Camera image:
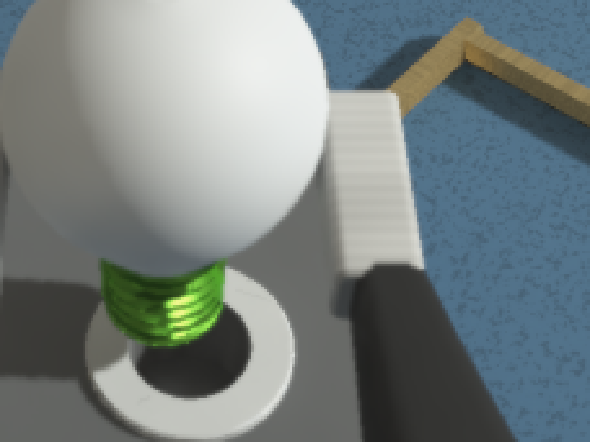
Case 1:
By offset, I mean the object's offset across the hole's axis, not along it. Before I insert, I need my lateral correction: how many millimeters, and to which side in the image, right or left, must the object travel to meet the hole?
4 mm, right
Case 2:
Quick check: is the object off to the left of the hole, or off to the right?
It's off to the left.
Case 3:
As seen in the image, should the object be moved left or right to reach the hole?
Right
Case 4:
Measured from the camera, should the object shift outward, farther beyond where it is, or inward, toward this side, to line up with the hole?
Inward
